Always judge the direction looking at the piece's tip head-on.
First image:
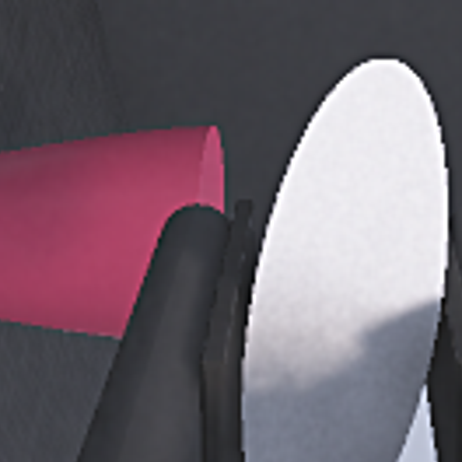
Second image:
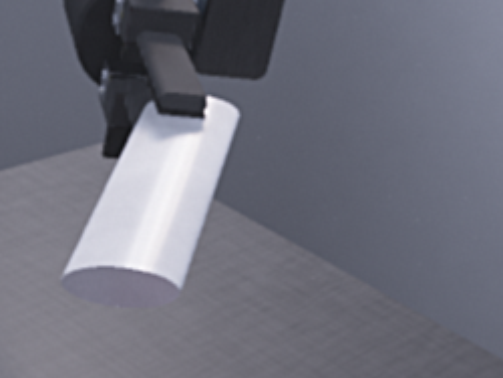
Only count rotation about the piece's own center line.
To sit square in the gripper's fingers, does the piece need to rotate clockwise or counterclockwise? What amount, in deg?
12.4° clockwise
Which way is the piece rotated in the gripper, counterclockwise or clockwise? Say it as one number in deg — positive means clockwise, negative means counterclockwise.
-12.4
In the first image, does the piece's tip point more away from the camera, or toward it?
away
